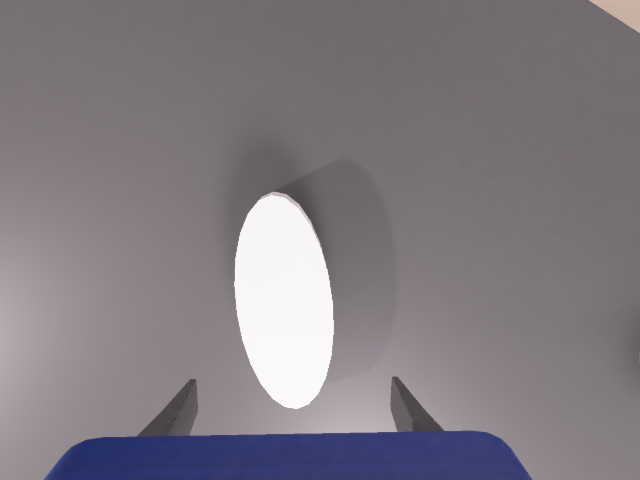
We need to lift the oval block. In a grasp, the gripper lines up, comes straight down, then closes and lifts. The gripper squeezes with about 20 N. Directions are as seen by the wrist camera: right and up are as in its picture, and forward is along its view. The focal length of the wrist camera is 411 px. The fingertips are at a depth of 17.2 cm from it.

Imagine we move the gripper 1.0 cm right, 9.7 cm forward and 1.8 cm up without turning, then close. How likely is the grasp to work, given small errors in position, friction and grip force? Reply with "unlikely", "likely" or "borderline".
unlikely

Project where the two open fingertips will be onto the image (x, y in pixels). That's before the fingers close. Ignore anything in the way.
(257, 310) and (380, 310)

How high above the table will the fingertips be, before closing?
1.2 cm

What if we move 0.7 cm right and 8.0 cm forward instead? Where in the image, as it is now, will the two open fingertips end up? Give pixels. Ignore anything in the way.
(248, 345) and (380, 344)

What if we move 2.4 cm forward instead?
(212, 376) and (382, 374)

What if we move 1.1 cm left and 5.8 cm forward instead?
(208, 355) and (353, 354)

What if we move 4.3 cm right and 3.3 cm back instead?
(295, 431) and (531, 427)

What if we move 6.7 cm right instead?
(358, 394) and (549, 392)

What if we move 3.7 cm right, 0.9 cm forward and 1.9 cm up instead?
(287, 342) and (469, 340)

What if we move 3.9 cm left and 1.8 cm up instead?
(103, 352) and (299, 350)

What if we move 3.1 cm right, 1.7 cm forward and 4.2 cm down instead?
(275, 473) and (450, 469)
